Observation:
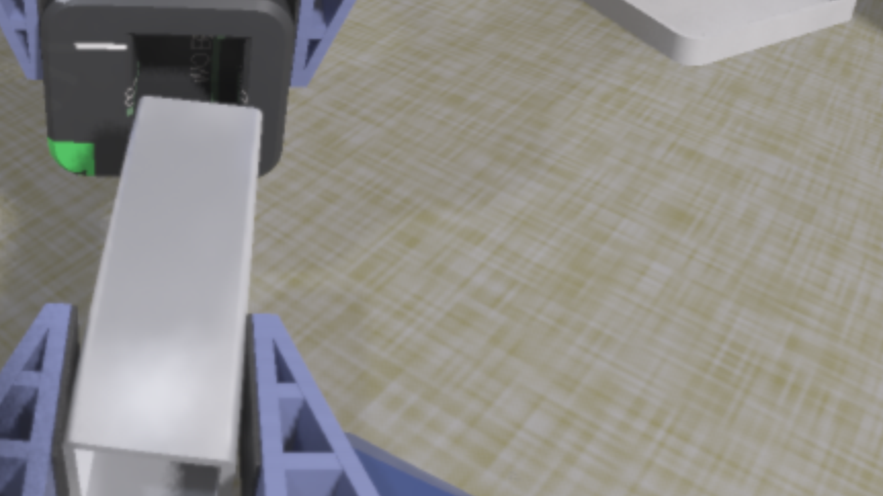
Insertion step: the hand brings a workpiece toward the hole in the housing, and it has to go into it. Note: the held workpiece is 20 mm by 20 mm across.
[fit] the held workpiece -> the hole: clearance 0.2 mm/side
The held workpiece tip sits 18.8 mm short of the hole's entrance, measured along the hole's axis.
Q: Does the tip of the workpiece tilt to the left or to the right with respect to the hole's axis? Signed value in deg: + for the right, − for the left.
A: +5.3

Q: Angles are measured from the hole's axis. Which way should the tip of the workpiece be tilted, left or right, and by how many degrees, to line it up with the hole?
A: Left, 5.3 degrees

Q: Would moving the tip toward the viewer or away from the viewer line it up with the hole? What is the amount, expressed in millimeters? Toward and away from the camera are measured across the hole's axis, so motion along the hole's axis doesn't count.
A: Toward, 0.2 mm

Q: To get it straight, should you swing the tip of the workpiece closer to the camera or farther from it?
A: farther

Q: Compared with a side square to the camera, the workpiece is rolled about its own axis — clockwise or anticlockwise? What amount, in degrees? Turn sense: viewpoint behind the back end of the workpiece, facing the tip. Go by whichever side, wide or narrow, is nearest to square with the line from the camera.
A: Anticlockwise, 3.3°

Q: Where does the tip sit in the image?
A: (197, 148)

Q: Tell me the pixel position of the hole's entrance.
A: (187, 89)

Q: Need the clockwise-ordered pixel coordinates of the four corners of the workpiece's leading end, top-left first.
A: (138, 95), (263, 109), (250, 197), (137, 184)

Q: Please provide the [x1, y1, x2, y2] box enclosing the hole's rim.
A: [131, 38, 245, 136]

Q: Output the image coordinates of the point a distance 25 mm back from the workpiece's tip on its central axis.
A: (180, 261)

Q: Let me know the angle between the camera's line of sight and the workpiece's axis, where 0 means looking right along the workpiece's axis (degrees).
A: 42.0°

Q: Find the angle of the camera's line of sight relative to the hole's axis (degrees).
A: 31.1°

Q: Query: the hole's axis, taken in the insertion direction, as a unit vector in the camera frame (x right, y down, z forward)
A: [-0.05, -0.59, 0.81]

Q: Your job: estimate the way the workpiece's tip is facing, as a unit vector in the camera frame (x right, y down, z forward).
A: [0.05, -0.68, 0.74]

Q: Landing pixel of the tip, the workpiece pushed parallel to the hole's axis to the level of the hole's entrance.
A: (197, 90)
